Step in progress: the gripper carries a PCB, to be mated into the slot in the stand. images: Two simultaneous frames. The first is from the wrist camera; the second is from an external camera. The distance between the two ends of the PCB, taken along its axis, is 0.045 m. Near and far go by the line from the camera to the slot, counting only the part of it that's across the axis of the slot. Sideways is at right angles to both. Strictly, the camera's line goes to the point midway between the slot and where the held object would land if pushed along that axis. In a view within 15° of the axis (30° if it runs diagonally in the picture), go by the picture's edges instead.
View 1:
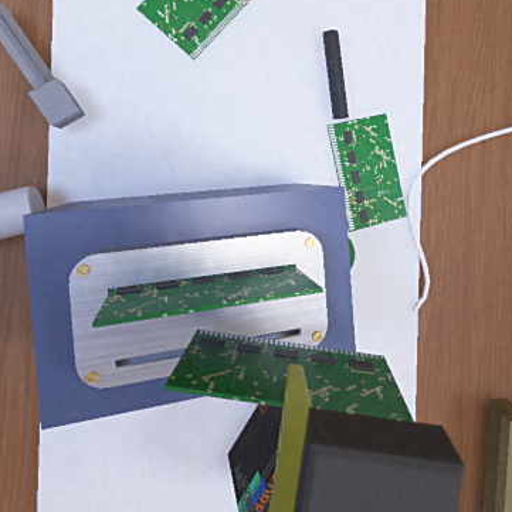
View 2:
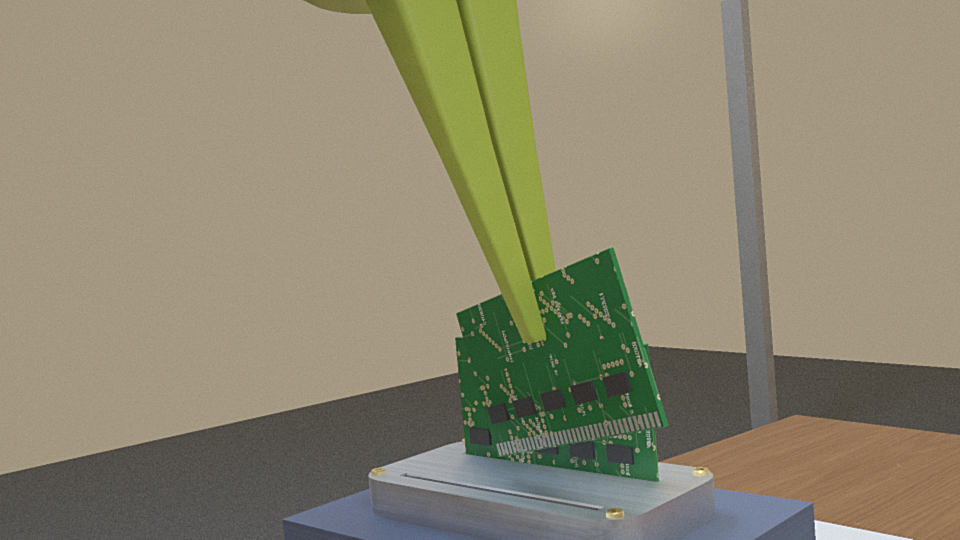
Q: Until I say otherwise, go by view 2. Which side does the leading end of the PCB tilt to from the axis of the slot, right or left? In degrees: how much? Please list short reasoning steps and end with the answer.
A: Leading end at (573, 443)
20 mm back along its center line: (552, 371)
If it were straight, that would be at (567, 370)
The difference has a component of 14.6 px left
At about 3.69 px/mm, that's 14.6 / 3.69 = 4.0 mm
Its tail end leans asin(4.0 / 20) = 12° that way, so its leading end points right
Answer: right, 12°
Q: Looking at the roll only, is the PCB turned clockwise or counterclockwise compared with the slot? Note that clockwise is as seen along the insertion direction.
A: clockwise
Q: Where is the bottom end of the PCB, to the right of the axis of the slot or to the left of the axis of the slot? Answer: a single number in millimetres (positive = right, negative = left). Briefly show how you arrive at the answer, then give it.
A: Leading end at (573, 443), slot at (493, 489)
Gap along the axis ≈ 16.2 mm
Pushed straight in, it lands at (578, 501)
Its miss has a component of 84.2 px right
Scale that way ≈ 3.56 px/mm
Offset = 84.2 / 3.56 = 23.7 mm
Answer: +23.7
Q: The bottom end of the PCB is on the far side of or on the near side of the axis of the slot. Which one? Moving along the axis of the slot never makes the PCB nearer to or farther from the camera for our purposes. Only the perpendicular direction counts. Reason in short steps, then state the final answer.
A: View 2: leading end at (573, 443), slot at (493, 489)
View 1: leading end at (290, 344), slot at (212, 347)
Let g be the gap along the axis, d the offset away from view 2's camera, and s the offset to the right in view 2
s ≈ 23.7 mm
In view 2 it looks 10.3 mm out along the axis: 0.96 g + 0.28 d - 0.01 s = 10.3
In view 1 it looks 7.5 mm out along the axis: 0.37 g - 0.77 d - 0.52 s = 7.5
Solving: g = 16.2 mm, d = -18.0 mm
Answer: near side
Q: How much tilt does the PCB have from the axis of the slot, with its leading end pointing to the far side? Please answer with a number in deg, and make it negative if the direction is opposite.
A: -10
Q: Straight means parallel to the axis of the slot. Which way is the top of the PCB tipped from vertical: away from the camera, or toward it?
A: away
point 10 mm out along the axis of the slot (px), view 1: (214, 356)
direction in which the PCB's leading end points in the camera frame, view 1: [-0.01, -0.02, 1.00]
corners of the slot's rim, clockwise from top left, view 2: (403, 475), (408, 473), (599, 506), (593, 509)
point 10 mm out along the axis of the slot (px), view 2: (489, 456)
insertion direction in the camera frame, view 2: [0.09, 0.99, 0.07]
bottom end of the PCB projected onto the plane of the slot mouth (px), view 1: (281, 330)
